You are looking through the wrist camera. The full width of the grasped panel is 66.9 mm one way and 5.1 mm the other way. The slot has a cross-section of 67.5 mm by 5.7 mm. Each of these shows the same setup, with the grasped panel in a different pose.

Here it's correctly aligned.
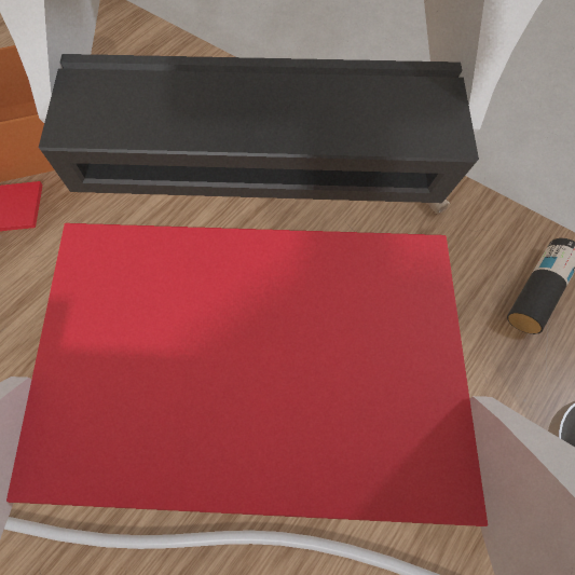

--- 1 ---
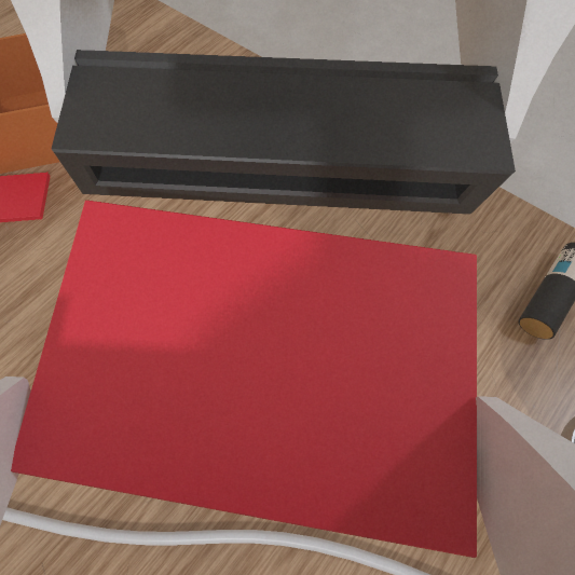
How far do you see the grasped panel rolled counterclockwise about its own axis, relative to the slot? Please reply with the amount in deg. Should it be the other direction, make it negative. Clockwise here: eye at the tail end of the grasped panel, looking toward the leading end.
0.0
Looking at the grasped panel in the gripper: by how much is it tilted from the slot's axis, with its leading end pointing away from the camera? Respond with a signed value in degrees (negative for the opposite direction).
-3.5
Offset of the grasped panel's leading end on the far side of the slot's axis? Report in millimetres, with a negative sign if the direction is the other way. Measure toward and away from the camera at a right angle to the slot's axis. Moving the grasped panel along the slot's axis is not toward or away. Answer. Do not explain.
0
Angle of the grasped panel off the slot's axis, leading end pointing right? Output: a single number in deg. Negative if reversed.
+5.5
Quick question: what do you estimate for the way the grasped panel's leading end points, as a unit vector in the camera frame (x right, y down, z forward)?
[0.16, -0.94, 0.29]
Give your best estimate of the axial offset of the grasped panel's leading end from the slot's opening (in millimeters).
9 mm

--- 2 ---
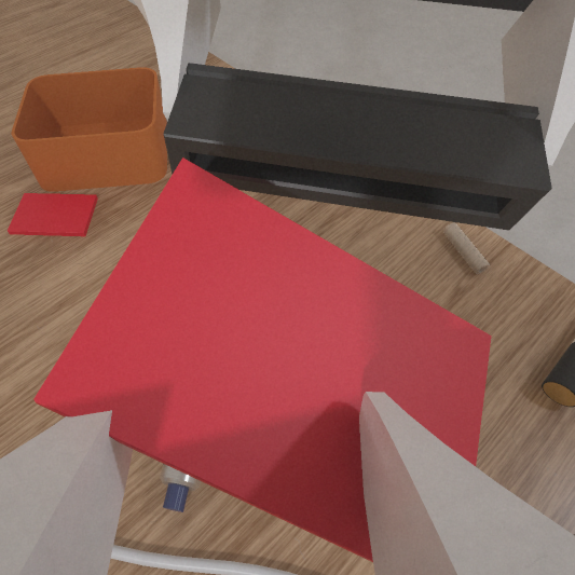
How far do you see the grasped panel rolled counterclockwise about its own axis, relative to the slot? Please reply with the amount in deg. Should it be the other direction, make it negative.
-20.5
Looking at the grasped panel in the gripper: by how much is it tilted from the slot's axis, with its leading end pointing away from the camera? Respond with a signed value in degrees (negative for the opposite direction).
+4.1
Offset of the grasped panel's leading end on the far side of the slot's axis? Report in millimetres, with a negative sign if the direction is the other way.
-4
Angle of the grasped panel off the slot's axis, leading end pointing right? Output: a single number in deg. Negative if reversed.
+10.7
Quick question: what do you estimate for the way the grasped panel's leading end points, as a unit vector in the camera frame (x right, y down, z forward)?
[0.37, -0.80, 0.47]
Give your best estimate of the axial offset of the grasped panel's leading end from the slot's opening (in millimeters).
20 mm

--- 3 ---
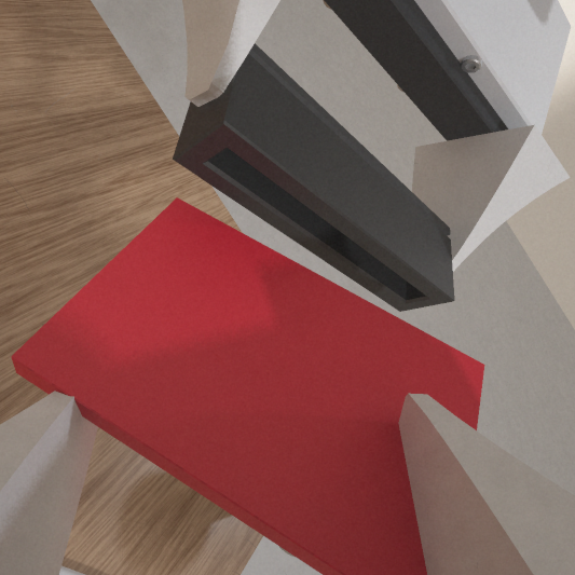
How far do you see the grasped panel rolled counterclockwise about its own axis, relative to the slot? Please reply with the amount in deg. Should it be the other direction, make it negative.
+33.3
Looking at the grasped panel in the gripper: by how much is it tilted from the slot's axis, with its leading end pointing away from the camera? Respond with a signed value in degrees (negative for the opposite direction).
+19.1
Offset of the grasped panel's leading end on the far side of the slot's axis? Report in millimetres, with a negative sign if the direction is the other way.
-4
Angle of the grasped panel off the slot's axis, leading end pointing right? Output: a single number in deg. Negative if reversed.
+15.3
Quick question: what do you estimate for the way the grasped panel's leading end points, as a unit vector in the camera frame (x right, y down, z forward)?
[0.45, -0.61, 0.65]
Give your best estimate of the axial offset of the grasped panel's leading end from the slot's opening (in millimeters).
12 mm

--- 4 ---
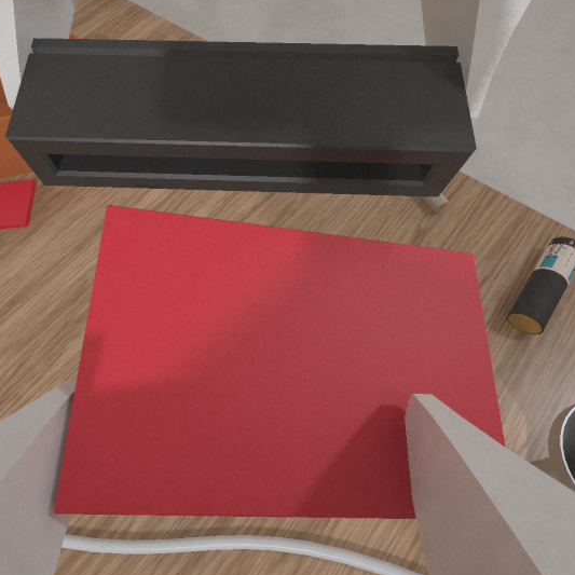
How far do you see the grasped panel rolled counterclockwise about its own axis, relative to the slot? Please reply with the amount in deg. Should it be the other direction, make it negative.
-12.8
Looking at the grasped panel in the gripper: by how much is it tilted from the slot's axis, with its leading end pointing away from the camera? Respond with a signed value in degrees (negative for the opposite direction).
0.0
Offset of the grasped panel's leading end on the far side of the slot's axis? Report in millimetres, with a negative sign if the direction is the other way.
+6
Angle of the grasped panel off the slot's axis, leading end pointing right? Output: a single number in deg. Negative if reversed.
0.0
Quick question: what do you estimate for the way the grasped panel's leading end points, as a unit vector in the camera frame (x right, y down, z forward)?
[0.04, -0.93, 0.38]
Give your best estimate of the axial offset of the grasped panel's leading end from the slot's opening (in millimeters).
10 mm

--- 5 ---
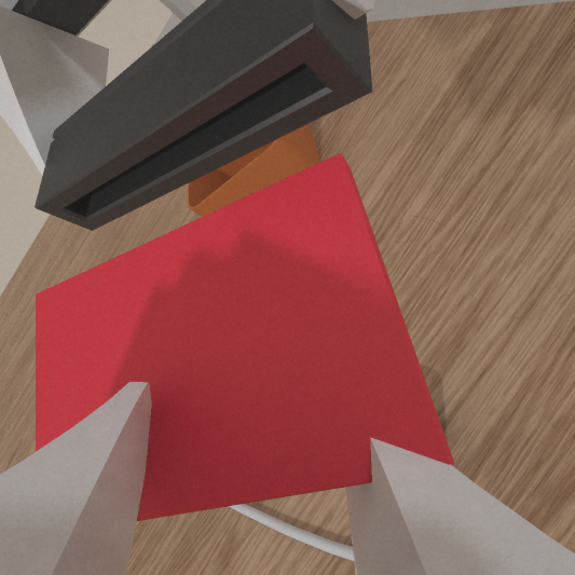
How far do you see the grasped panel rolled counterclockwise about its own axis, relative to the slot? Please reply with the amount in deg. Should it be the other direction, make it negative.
-13.4
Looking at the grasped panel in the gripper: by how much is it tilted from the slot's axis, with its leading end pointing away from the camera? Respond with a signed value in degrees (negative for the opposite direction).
+4.7
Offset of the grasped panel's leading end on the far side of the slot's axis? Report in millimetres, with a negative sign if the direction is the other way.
+2
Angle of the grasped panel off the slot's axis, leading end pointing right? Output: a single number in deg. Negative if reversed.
-12.9
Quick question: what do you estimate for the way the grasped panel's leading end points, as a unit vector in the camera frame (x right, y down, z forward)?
[-0.19, -0.89, 0.41]
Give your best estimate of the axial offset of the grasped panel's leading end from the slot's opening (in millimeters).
14 mm

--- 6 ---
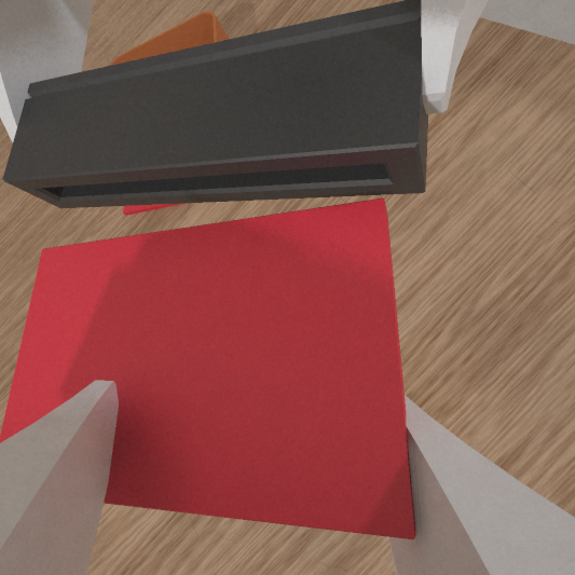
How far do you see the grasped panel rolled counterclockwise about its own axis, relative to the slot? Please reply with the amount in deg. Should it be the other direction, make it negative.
-1.8
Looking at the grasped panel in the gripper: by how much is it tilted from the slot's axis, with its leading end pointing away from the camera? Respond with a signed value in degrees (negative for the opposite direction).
+8.8
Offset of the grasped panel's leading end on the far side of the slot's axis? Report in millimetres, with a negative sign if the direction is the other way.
+4
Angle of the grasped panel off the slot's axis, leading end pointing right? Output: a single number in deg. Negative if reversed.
-3.9
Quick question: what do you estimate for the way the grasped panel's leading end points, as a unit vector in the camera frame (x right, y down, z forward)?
[0.04, -0.93, 0.38]
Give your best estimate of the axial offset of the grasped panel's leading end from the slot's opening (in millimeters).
7 mm

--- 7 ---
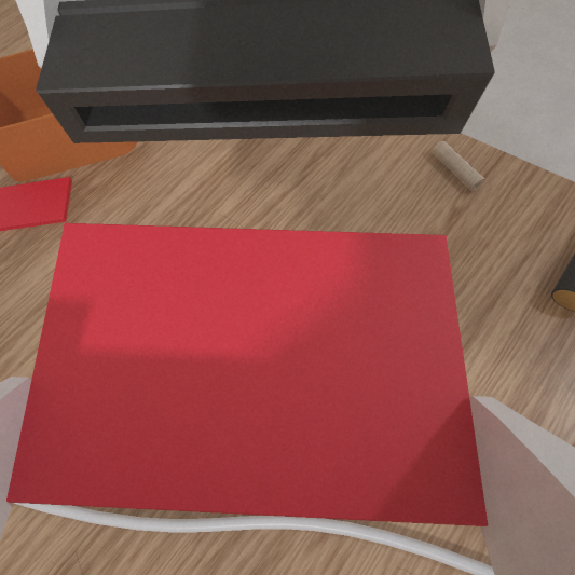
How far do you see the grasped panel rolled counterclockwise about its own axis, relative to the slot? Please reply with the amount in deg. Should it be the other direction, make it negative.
-4.7
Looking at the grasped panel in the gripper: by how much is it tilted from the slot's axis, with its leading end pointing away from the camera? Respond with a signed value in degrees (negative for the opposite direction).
0.0
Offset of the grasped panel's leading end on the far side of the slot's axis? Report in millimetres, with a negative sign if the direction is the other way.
+7
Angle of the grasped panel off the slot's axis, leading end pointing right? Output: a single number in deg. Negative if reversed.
0.0
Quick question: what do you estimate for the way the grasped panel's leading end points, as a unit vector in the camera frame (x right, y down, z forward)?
[0.04, -0.93, 0.38]
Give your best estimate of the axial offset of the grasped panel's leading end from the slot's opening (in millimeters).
21 mm
